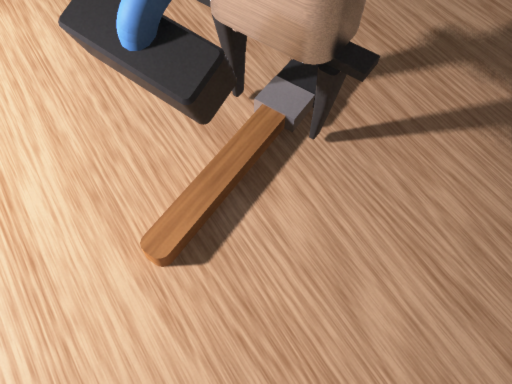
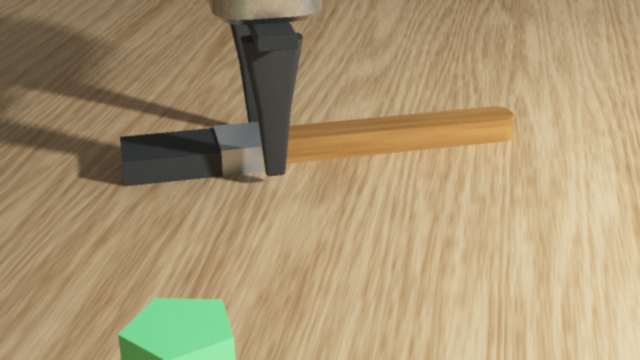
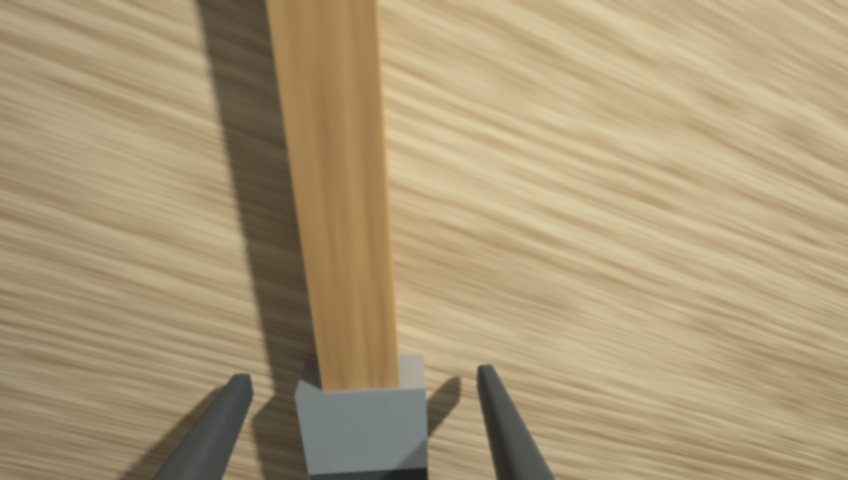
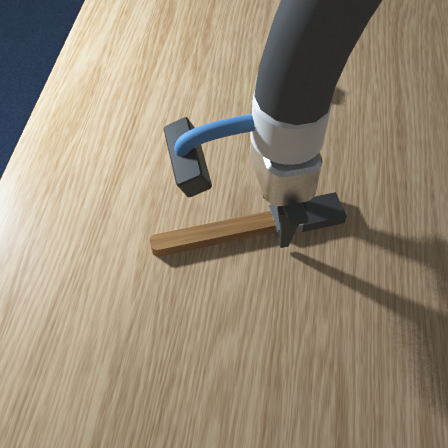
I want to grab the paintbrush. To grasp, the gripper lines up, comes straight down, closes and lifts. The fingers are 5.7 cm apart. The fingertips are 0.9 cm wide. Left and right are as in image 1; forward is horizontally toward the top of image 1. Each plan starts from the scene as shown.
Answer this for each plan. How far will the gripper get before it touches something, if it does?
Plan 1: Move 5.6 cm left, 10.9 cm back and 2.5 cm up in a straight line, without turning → All the way
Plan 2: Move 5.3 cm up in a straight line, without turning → All the way
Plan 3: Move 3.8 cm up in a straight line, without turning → All the way
